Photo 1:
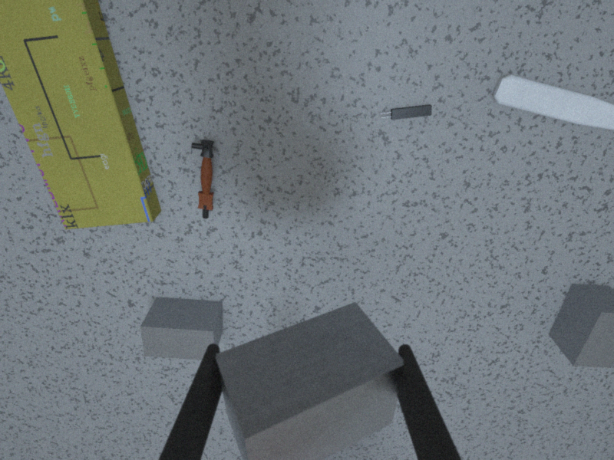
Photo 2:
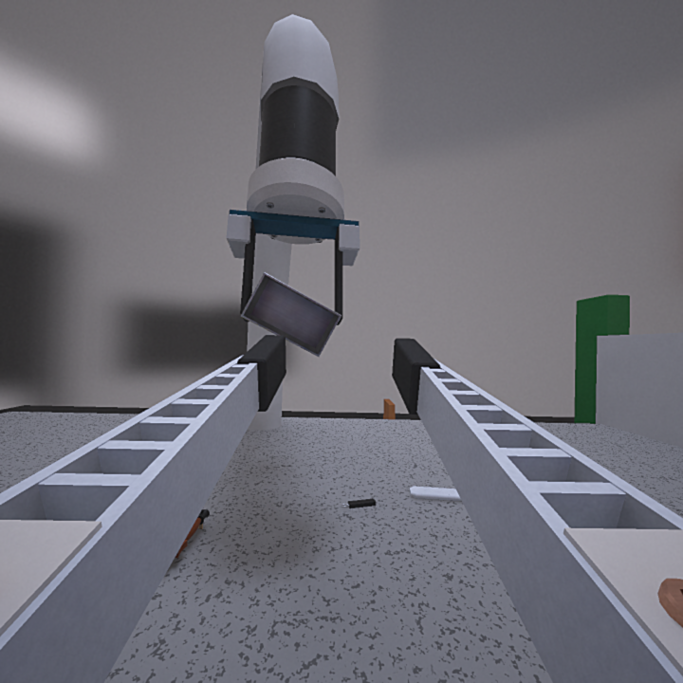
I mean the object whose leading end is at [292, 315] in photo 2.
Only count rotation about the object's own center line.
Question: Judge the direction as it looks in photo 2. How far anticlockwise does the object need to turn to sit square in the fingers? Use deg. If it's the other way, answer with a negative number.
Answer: 26.4
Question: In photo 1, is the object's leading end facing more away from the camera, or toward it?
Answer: Away
